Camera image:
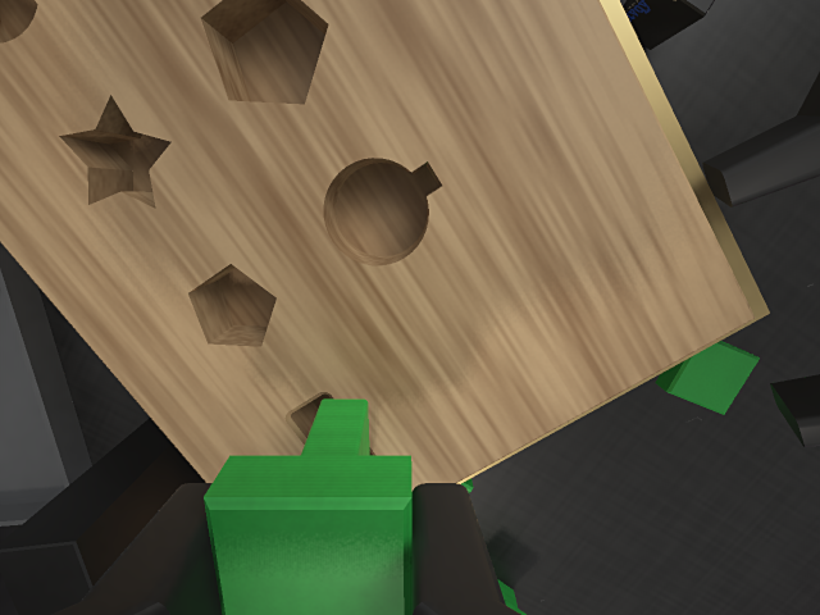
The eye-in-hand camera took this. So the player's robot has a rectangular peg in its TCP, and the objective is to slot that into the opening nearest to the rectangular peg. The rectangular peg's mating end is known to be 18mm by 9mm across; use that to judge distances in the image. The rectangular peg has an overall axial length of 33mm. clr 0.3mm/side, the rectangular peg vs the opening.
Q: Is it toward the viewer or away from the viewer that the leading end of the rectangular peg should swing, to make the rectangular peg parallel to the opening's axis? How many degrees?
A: 2.5° away

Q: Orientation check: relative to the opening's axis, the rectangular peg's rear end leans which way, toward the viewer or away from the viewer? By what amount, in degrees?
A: 2.5° away

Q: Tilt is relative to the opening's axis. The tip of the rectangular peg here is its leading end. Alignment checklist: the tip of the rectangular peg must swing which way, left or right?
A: right

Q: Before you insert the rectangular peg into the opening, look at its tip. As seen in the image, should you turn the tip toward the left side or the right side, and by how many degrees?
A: The right side, 1.8 degrees

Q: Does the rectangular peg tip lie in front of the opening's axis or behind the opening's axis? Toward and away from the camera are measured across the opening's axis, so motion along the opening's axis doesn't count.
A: in front

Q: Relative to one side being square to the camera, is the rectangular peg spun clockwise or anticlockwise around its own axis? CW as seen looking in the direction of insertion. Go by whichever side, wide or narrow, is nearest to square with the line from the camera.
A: anticlockwise

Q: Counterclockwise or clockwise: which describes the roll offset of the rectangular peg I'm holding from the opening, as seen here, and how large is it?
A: Clockwise, 33.1°.

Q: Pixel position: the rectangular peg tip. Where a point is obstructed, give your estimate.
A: [346, 439]

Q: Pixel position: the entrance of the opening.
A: [332, 440]

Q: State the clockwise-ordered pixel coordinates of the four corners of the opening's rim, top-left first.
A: [287, 417], [325, 394], [376, 463], [339, 484]

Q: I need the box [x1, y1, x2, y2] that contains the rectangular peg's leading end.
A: [321, 398, 370, 478]

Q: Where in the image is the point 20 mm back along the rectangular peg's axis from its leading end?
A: [329, 513]

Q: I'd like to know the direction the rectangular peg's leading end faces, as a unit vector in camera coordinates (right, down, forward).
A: [0.00, -0.29, 0.96]

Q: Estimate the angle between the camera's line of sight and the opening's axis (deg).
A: 31.8

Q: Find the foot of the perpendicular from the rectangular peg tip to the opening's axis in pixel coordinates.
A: [328, 452]

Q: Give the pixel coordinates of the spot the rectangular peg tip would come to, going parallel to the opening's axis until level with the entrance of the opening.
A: [350, 427]
